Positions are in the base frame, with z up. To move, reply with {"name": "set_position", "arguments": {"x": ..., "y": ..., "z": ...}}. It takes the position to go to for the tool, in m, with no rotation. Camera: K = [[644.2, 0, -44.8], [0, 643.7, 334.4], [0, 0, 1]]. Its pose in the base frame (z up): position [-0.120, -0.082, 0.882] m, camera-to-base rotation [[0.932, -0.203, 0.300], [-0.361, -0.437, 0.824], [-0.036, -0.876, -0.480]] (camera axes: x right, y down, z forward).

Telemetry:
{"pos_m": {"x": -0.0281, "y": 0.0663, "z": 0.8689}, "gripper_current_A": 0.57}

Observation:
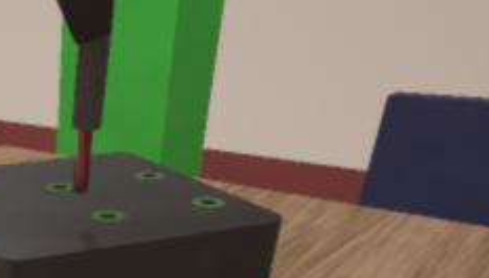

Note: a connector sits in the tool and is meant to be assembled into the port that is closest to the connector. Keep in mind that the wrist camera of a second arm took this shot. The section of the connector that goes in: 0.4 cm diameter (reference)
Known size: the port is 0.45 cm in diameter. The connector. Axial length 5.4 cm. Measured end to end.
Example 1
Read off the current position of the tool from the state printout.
{"x": -0.0281, "y": 0.0663, "z": 0.8689}
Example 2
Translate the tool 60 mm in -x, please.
{"name": "set_position", "arguments": {"x": -0.0881, "y": 0.0663, "z": 0.8689}}
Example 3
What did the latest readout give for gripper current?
0.57 A
